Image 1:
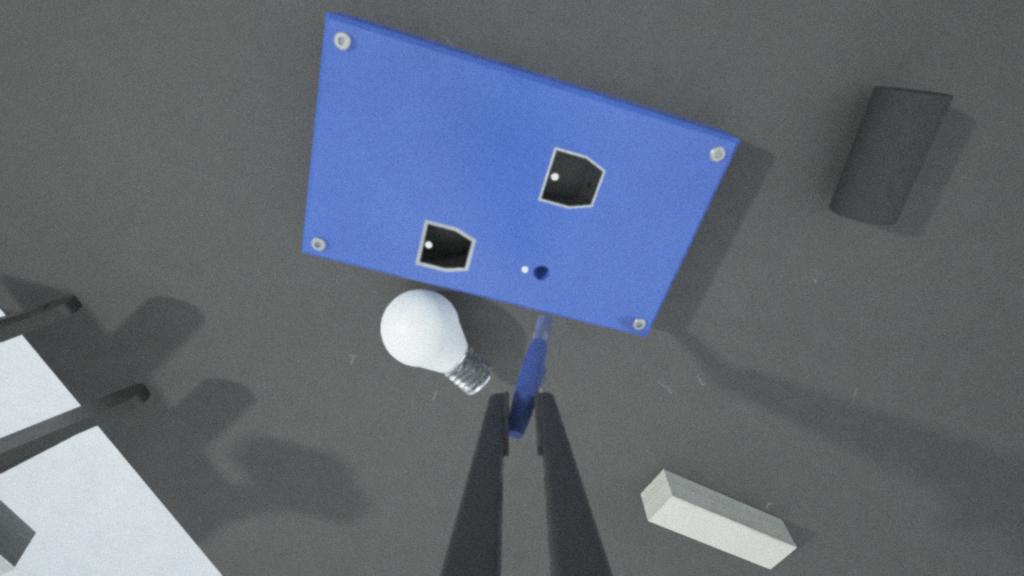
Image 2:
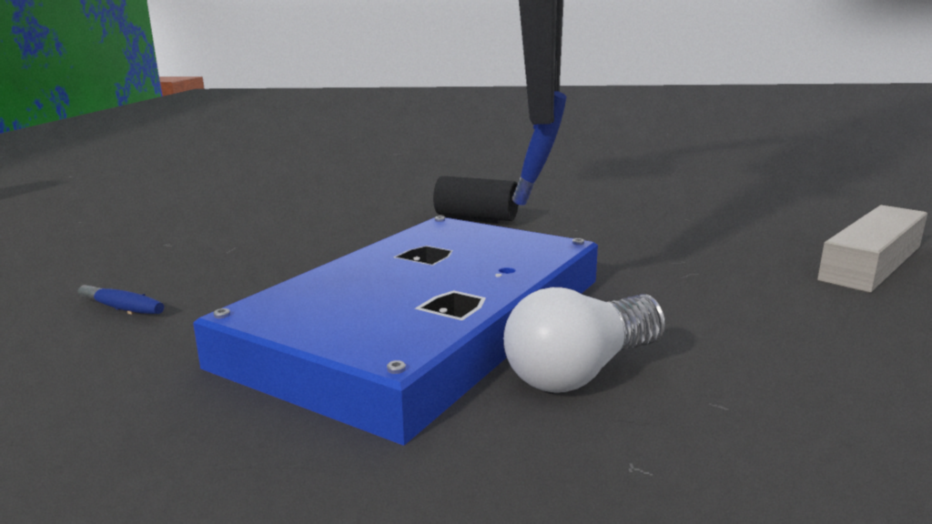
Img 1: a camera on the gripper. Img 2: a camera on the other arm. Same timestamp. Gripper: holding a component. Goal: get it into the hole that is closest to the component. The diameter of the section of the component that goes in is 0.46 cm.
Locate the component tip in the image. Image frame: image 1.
(545, 319)

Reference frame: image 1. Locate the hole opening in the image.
(541, 273)

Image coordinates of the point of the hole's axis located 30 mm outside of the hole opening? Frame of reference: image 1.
(546, 320)

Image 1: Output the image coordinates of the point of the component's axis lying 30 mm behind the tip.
(521, 410)

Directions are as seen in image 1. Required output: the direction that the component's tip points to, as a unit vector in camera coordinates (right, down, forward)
[0.24, -0.72, 0.65]

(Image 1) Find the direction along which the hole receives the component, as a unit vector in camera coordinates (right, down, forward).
[0.00, -0.46, 0.89]

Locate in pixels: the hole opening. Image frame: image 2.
(507, 270)

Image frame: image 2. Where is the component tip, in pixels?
(519, 201)

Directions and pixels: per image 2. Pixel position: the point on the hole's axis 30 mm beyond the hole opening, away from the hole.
(508, 179)

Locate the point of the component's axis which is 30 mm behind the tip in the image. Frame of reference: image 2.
(551, 116)

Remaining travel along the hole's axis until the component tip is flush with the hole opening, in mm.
23 mm

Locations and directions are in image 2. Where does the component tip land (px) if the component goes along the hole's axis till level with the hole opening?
(518, 271)

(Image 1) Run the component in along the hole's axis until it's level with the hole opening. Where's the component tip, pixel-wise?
(541, 283)

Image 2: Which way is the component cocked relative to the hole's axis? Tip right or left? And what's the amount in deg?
left, 16.7 degrees

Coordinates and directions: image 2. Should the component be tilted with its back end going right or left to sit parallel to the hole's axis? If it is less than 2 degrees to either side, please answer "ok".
left

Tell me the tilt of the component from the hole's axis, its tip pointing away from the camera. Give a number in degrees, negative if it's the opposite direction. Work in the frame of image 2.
18.9

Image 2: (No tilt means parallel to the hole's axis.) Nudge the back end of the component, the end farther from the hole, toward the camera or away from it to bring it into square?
Away from it

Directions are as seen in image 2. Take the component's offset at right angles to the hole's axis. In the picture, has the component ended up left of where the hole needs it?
No

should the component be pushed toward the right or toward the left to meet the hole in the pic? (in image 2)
toward the left

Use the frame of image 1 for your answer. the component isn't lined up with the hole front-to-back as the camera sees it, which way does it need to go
forward, toward the camera

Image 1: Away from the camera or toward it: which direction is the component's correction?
Toward the camera.
